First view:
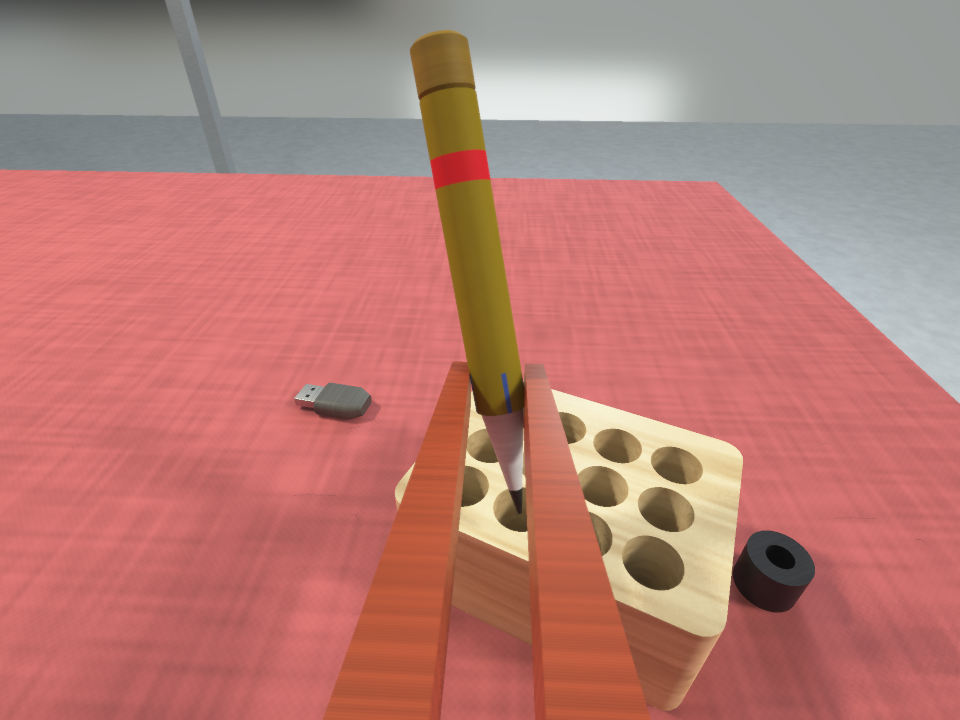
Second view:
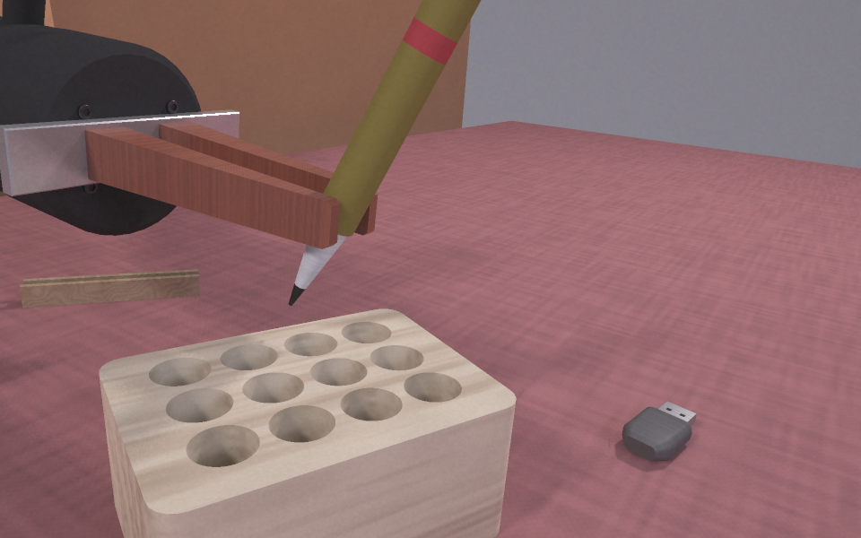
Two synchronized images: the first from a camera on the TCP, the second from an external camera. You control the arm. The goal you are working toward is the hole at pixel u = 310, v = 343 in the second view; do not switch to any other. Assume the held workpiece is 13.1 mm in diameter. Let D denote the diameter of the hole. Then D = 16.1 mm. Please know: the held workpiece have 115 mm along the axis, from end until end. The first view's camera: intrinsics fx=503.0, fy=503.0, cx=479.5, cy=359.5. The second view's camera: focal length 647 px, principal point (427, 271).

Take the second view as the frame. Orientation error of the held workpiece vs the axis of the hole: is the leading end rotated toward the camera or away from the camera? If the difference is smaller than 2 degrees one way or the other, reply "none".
away

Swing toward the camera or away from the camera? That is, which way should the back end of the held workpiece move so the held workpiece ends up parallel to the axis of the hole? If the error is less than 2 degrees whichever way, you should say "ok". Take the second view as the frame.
away

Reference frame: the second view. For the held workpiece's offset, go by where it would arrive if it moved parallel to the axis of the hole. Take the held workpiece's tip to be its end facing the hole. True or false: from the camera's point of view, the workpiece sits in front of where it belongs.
False

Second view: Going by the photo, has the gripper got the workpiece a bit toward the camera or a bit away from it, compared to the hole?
A bit away from the camera, 6.9 mm.

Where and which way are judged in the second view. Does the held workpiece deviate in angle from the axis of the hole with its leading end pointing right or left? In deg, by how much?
24.5 degrees left

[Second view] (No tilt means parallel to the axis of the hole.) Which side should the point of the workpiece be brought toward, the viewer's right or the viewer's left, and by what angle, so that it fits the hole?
The viewer's right, 24.5°

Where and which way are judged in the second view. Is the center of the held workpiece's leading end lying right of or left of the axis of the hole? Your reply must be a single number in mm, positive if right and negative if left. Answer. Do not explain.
-6.2

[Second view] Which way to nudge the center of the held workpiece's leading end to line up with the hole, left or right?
right

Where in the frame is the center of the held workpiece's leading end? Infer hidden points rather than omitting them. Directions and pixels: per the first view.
(519, 512)

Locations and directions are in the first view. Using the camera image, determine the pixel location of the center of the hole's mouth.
(520, 508)

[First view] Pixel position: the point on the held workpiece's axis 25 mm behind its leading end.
(504, 425)

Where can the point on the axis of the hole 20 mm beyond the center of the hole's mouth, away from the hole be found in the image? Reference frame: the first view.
(523, 461)

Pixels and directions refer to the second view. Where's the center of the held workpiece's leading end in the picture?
(290, 304)

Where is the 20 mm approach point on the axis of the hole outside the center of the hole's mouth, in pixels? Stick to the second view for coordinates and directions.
(311, 283)

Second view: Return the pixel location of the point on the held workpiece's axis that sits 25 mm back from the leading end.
(325, 238)

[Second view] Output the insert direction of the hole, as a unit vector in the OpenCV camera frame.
[-0.07, 0.94, 0.34]

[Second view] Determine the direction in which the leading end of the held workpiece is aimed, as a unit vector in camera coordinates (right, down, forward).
[-0.49, 0.80, 0.34]

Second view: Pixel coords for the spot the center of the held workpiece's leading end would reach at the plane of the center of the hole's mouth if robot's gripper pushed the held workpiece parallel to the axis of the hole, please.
(290, 334)

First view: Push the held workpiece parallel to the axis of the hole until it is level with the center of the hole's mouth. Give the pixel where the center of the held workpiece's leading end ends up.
(517, 535)
